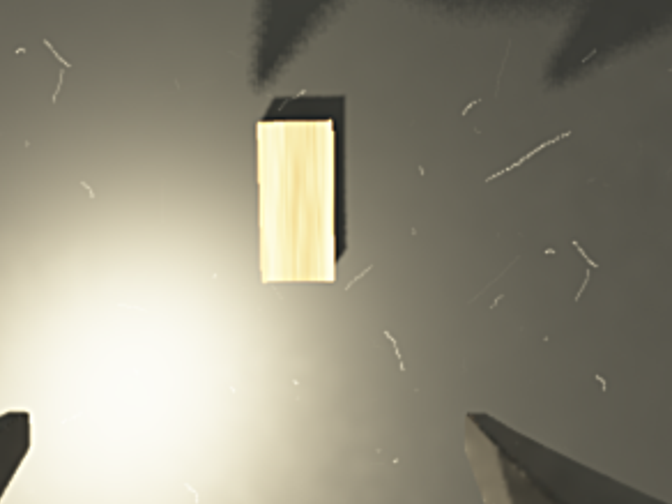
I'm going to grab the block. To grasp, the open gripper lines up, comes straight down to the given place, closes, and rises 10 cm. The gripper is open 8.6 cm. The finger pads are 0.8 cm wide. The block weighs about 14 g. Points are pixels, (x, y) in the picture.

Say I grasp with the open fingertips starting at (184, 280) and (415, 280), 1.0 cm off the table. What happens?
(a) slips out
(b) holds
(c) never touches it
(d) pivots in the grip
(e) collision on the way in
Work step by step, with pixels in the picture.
Way in: clear.
The fingers overlap it by 0.6 cm from their tips.
Width at the pads: 2.5 cm
Once gripped, the pads press on it head-on.
Weight: about 14 g
Center of mass: (296, 199), 2.8 cm horizontally from the middle of where it's gripped
The pads can hold that.
Answer: b
